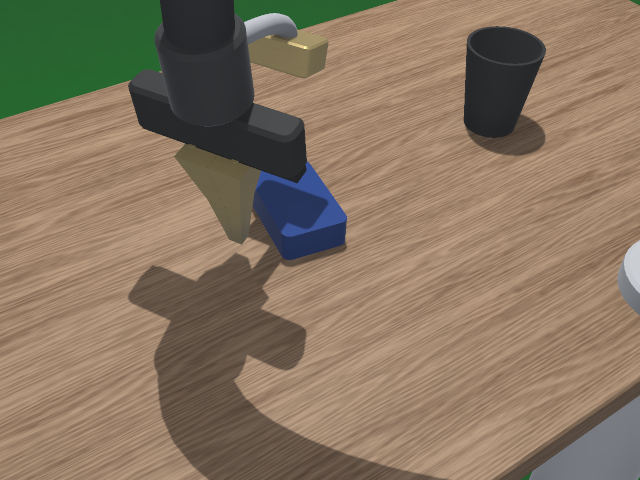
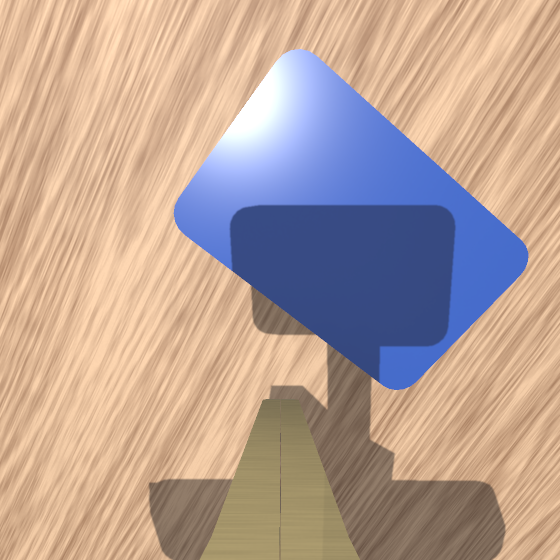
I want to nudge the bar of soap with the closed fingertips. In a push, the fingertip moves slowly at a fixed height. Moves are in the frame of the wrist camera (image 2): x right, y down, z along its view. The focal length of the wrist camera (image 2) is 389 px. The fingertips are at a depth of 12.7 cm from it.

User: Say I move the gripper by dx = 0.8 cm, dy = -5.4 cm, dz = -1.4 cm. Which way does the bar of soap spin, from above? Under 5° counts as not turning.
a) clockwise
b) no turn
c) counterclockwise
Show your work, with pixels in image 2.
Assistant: The push goes from [280, 408] to [307, 240].
In image 2, it goes mostly up.
The center of mass is at [345, 231].
The push's line passes left of the center of mass.
Pushing up, left of the center of mass, turns it clockwise.
Answer: a

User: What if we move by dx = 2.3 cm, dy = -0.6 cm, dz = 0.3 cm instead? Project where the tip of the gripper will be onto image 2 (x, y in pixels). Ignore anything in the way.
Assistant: [350, 387]

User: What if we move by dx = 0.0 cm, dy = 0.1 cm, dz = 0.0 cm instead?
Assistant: [280, 411]
